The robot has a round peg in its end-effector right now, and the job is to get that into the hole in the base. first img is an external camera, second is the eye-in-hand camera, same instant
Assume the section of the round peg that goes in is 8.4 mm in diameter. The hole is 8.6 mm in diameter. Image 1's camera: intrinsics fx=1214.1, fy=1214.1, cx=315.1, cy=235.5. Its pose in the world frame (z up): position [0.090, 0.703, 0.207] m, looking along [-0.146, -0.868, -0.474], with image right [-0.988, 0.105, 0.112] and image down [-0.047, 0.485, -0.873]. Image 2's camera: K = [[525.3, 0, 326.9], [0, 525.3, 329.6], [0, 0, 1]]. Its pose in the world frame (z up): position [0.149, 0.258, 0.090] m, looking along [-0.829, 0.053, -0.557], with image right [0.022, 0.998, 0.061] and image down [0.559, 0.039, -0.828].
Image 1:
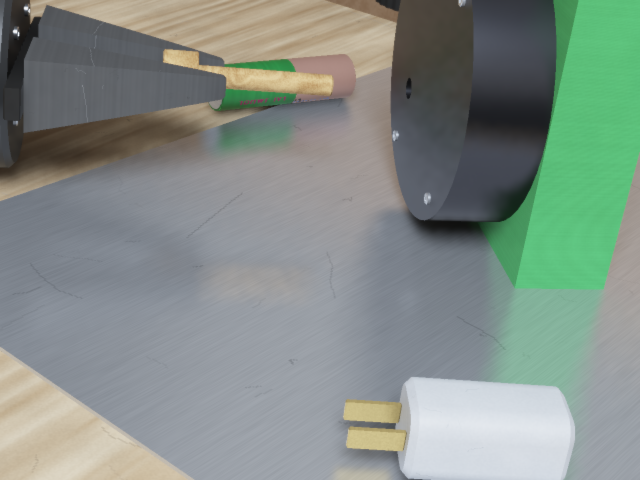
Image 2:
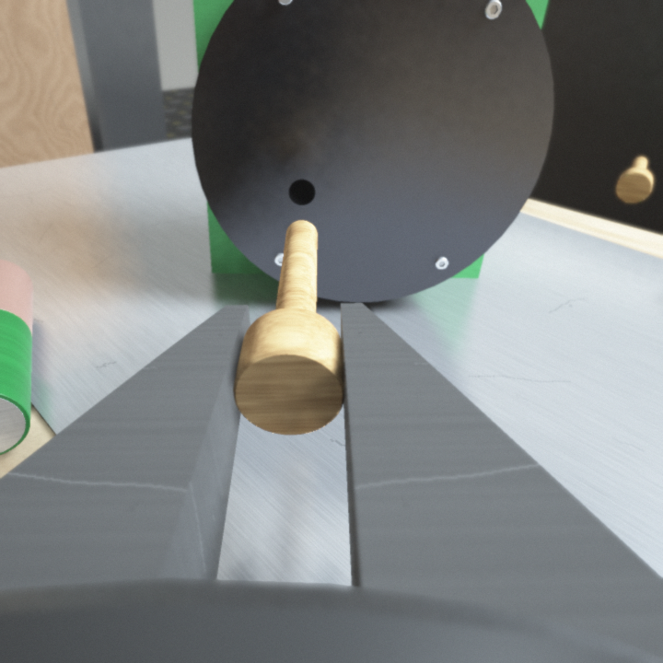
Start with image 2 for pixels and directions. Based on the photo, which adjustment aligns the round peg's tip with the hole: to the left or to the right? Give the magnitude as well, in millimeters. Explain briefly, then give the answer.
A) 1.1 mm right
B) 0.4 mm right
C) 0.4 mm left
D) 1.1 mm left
Tip at (301, 234), hole at (302, 192)
Gap along the axis ≈ 31.1 mm
Pushed straight in, it lands at (298, 194)
Its miss has a component of 3.5 px to the left
Scale that way ≈ 3.13 px/mm
Offset = 3.5 / 3.13 = 1.1 mm
Answer: A

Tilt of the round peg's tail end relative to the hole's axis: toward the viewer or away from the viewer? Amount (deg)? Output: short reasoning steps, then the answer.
If it were straight, the round peg would be seen about 24° from end-on
It's seen about 24° from end-on
Its tail end leans 24 - 24 = 0°
Answer: 0 degrees

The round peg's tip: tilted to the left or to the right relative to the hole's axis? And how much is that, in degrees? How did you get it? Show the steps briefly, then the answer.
Tip at (301, 234)
50 mm back along its center line: (293, 339)
If it were straight, that would be at (310, 340)
The difference has a component of 16.4 px to the left
At about 5.2 px/mm, that's 16.4 / 5.2 = 3.2 mm
Its tail end leans asin(3.2 / 50) = 4° that way, so its tip points to the right
Answer: 4 degrees right
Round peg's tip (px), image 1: (332, 85)
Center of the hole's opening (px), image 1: (408, 88)
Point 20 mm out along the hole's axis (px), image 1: (360, 86)
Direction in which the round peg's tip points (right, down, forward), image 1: [0.99, 0.05, 0.14]
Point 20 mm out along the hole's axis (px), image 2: (304, 216)
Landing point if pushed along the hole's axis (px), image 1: (407, 89)

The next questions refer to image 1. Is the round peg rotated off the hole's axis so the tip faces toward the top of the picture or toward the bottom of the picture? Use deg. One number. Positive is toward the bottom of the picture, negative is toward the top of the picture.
1
